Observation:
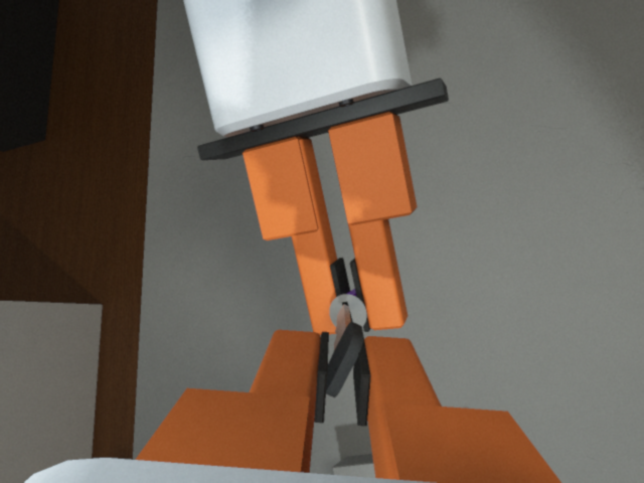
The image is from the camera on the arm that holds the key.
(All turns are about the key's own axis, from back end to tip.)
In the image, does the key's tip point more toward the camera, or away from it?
Away

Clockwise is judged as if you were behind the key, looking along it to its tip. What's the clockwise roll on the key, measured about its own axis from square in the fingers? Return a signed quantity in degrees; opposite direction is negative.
22
